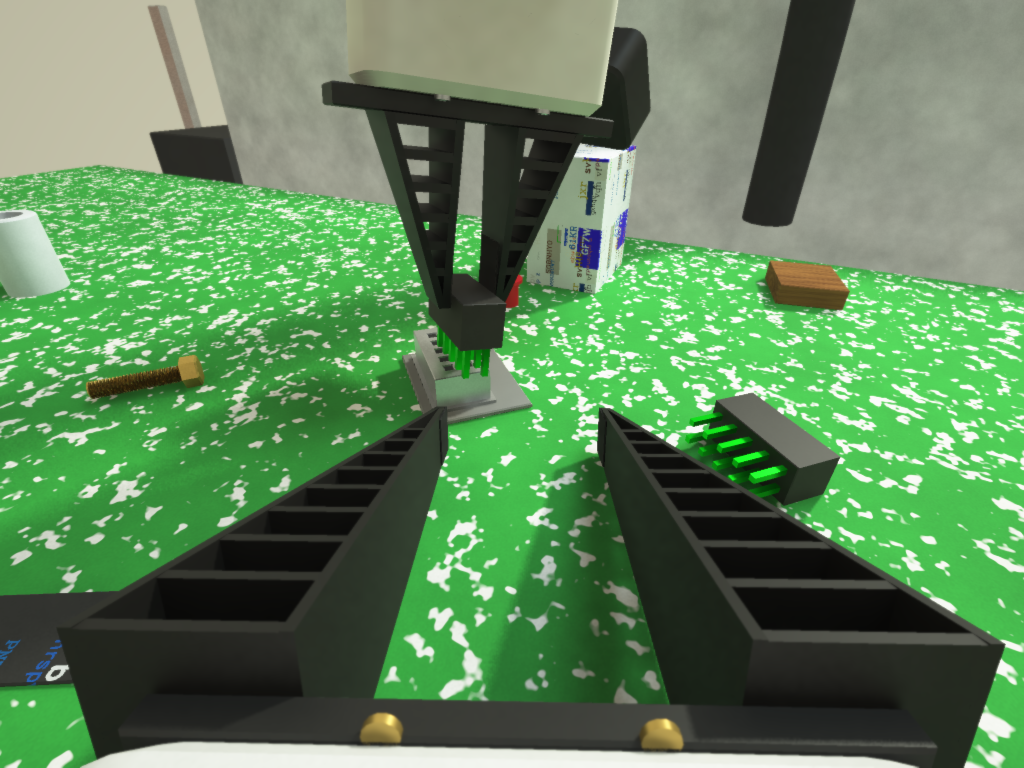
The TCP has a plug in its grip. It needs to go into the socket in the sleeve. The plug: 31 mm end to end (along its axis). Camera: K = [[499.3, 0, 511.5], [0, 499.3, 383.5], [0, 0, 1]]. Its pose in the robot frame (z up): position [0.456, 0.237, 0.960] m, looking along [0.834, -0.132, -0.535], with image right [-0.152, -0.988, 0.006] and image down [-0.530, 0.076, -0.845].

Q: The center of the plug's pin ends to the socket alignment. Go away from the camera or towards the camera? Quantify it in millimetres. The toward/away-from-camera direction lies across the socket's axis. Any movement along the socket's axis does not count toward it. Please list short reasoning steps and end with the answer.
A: Bottom at (461, 359), socket at (448, 348)
Gap along the axis ≈ 3.1 mm
Pushed straight in, it lands at (461, 366)
Its miss has a component of 17.9 px towards the camera
Scale that way ≈ 1.12 px/mm
Offset = 17.9 / 1.12 = 16.0 mm
Answer: Away, 16.0 mm
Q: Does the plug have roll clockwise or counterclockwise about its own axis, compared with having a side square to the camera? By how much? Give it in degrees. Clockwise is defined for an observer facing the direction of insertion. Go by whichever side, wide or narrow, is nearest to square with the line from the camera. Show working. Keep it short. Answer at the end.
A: Across its bottom, its midline runs from (449, 360) to (472, 358)
Square to the camera, that would run from (448, 359) to (473, 360)
So it's rolled about 21° counterclockwise
Answer: Counterclockwise, 21°
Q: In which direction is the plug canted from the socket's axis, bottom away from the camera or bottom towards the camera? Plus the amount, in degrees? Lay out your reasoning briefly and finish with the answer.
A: If it were straight, the plug would be seen about 61° from end-on
It's seen about 66° from end-on
Its upper end leans 66 - 61 = 5° away from the camera, so its bottom points towards the camera
Answer: Towards, 5°
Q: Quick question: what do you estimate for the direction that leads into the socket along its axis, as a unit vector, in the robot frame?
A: [0.00, 0.00, -1.00]
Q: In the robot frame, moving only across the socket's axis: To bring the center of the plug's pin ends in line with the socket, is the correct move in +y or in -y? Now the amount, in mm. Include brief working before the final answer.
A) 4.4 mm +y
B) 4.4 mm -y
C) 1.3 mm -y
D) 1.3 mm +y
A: Move right ≈ -4.9 mm, along [-0.03, -1.00, 0.00]
Move away from the camera ≈ 16.0 mm, along [1.00, -0.03, 0.00]
y: -4.9 × -1.0 + 16.0 × -0.03 = 4.4 mm
Answer: A
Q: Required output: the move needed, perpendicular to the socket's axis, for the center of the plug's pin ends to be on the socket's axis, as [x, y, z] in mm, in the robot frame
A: [16.1, 4.5, 0.0]
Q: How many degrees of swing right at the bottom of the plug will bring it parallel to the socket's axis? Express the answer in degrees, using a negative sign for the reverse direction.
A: 6
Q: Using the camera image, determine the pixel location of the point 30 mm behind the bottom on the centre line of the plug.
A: (465, 290)
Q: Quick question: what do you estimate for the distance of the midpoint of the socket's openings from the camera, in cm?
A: 22.7 cm
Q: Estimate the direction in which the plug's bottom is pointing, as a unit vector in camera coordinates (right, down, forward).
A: [-0.10, 0.89, 0.44]
